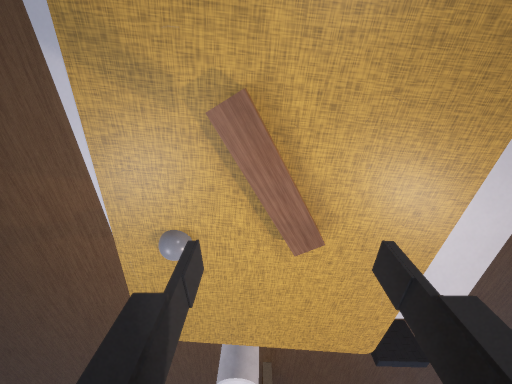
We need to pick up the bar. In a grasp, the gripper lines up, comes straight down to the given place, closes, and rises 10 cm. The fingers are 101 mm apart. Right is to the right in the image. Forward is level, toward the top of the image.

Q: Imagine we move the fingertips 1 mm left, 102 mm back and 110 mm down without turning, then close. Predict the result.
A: A finger catches its edge, and pushes it aside.

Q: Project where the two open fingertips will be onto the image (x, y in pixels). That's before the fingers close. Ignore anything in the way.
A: (232, 252) and (311, 252)
